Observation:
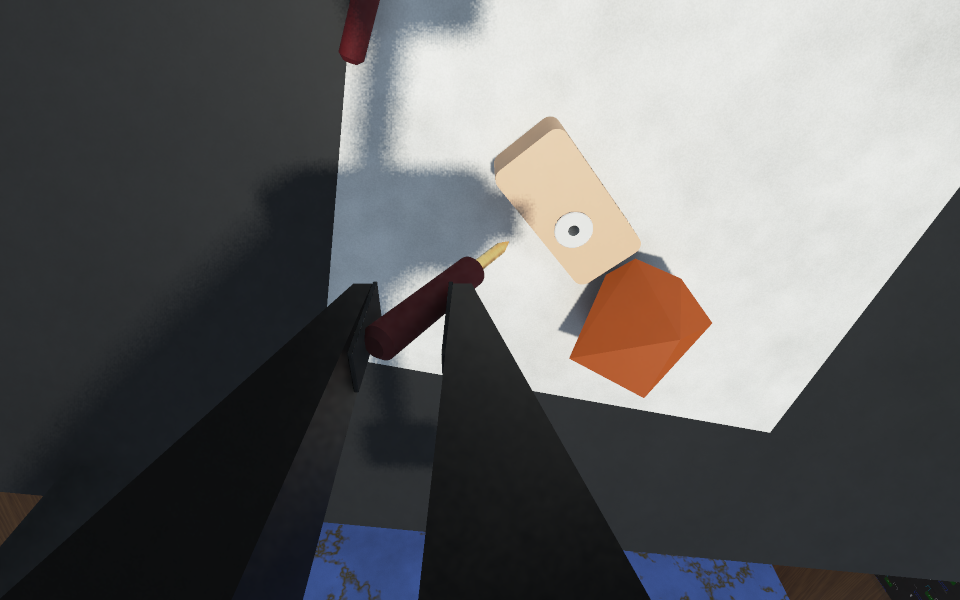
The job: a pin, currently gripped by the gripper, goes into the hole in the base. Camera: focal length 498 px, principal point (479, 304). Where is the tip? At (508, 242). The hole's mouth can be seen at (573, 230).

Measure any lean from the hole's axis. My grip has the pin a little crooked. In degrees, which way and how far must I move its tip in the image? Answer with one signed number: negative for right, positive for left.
29°

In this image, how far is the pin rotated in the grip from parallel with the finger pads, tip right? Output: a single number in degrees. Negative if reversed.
30

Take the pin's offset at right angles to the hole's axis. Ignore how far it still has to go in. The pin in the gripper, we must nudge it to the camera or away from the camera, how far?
Away from the camera, 21.6 mm.

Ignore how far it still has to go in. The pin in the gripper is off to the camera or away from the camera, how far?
To the camera, 21.6 mm.

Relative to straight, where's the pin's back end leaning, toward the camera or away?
It's leaning toward the camera.

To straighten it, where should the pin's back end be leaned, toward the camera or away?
It should be leaned away from the camera.

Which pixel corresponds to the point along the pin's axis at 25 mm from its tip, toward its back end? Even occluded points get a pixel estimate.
(472, 270)

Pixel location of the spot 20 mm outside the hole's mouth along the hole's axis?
(581, 251)

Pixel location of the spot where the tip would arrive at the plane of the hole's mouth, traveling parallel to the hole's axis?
(503, 202)
